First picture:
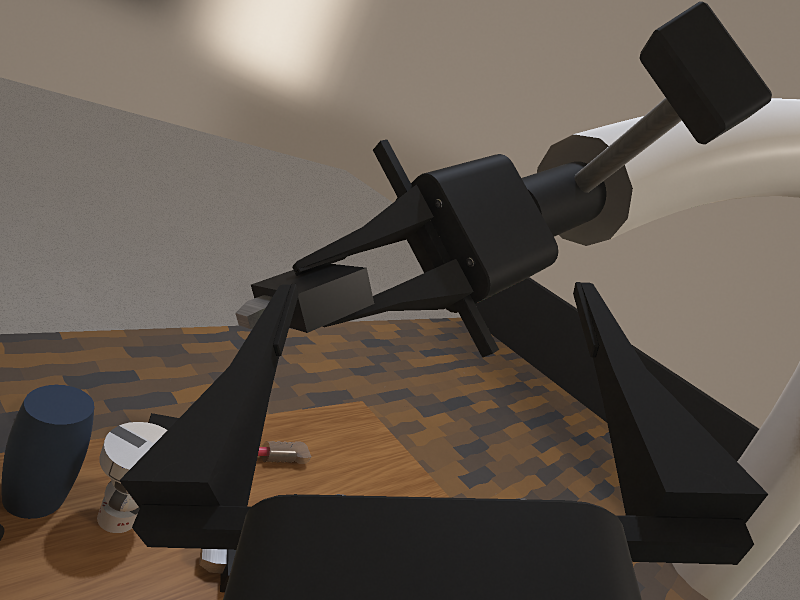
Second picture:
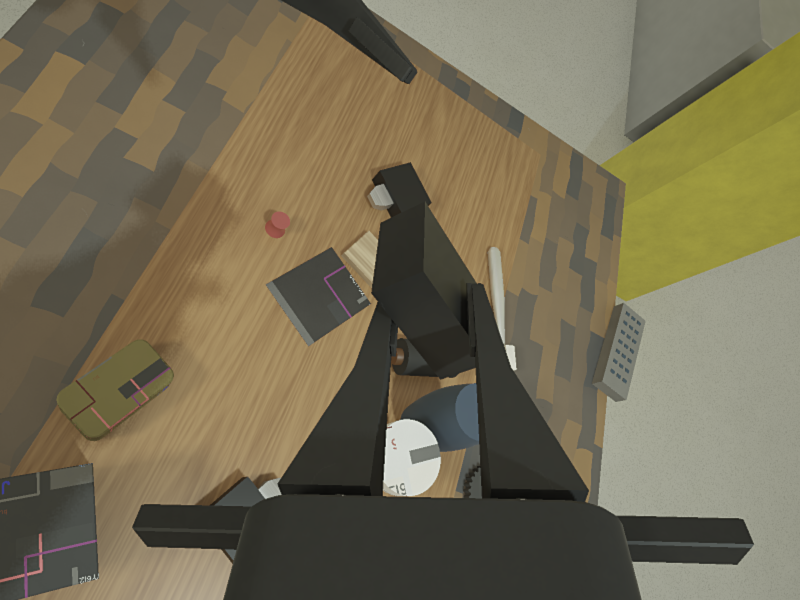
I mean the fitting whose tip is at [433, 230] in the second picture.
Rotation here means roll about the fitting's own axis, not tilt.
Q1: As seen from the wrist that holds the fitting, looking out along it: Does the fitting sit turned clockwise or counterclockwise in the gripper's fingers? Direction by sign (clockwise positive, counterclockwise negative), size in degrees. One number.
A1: -28
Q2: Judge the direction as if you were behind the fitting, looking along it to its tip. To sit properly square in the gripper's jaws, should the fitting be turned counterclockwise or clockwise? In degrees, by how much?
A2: Clockwise, 28°
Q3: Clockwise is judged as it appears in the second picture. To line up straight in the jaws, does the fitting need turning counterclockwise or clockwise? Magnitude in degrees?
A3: Clockwise, 28°
